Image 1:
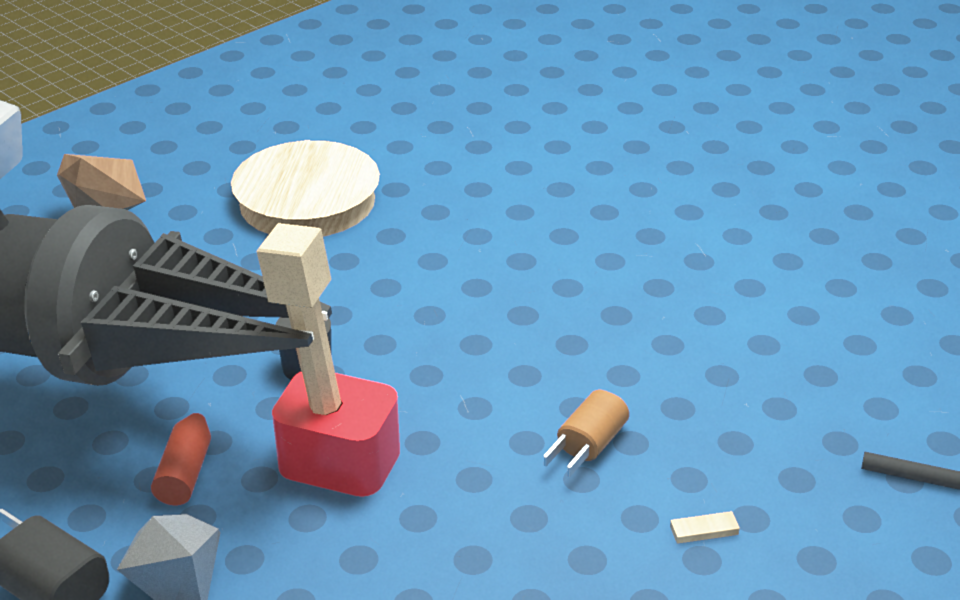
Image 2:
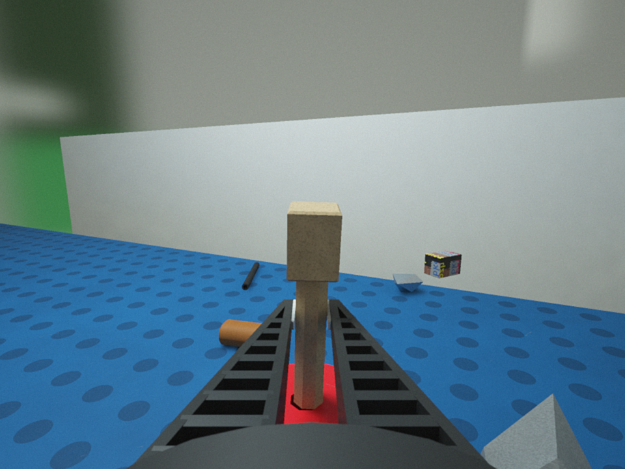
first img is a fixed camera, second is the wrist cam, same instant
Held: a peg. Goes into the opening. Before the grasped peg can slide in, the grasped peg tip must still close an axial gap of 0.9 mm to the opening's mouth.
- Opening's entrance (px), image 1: (326, 404)
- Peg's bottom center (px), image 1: (325, 404)
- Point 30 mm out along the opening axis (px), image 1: (321, 353)
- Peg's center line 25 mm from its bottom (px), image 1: (316, 362)
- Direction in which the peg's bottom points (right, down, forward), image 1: [0.10, 0.80, 0.60]
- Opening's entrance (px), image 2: (305, 399)
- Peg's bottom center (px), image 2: (308, 397)
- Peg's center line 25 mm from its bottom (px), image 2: (309, 352)
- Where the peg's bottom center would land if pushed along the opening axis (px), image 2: (308, 399)
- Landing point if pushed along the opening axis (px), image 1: (325, 405)
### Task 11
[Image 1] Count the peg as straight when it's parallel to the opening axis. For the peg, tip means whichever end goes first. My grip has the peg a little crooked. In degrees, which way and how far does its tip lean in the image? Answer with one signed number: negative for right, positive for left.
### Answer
-5°
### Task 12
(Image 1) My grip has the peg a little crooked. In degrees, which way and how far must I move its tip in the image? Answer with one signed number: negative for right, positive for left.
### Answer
5°
